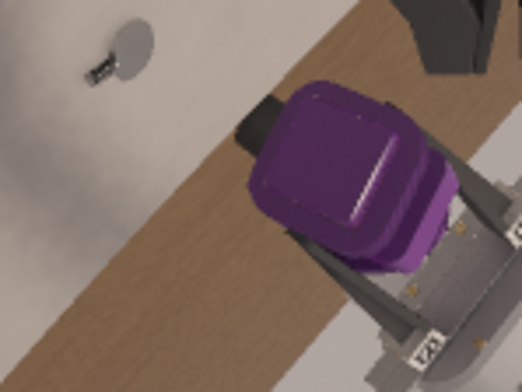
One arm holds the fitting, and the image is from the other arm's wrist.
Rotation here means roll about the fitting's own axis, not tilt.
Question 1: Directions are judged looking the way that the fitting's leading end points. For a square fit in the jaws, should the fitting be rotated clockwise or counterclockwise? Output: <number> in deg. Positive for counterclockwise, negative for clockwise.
11.8
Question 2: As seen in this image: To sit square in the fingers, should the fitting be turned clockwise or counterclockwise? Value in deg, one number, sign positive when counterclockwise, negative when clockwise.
-11.8
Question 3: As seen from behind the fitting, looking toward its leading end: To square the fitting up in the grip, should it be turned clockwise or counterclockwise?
Counterclockwise
